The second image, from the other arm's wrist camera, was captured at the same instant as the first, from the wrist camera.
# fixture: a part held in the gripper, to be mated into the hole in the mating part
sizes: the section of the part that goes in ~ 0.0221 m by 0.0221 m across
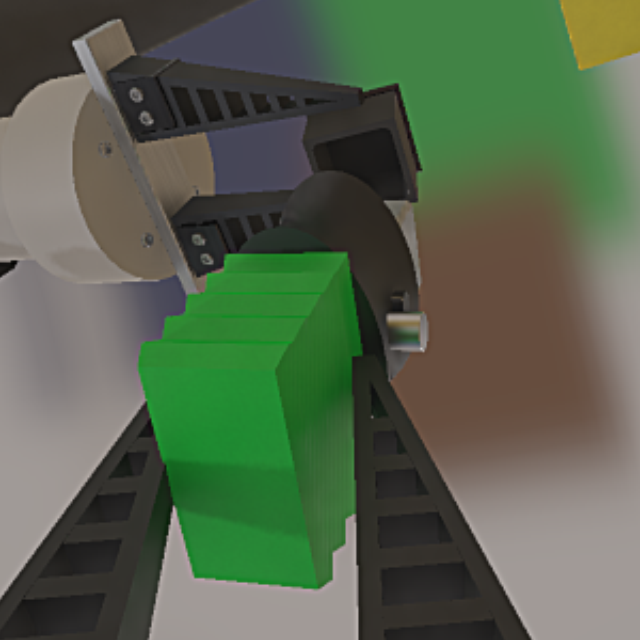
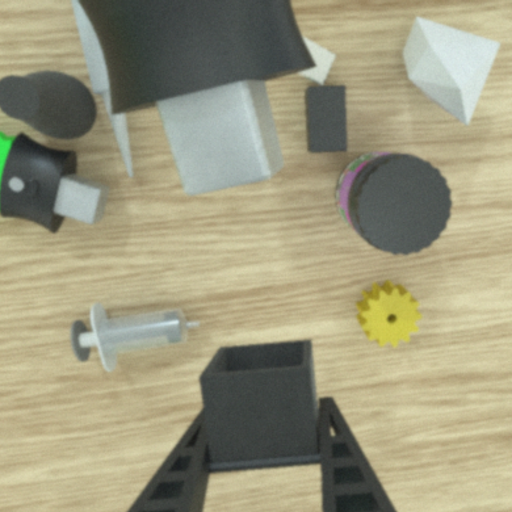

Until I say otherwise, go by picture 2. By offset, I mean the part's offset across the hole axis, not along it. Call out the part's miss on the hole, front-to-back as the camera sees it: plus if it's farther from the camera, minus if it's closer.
+5 mm
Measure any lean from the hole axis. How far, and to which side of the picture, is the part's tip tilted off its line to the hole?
9° to the right
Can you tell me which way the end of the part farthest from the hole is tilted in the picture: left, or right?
Left
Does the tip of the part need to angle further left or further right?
Further left
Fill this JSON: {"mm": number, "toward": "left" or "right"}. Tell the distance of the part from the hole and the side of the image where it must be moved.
{"mm": 1, "toward": "right"}
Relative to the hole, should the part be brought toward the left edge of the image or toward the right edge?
It should be brought toward the right edge.
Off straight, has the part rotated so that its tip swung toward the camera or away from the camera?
Away from the camera
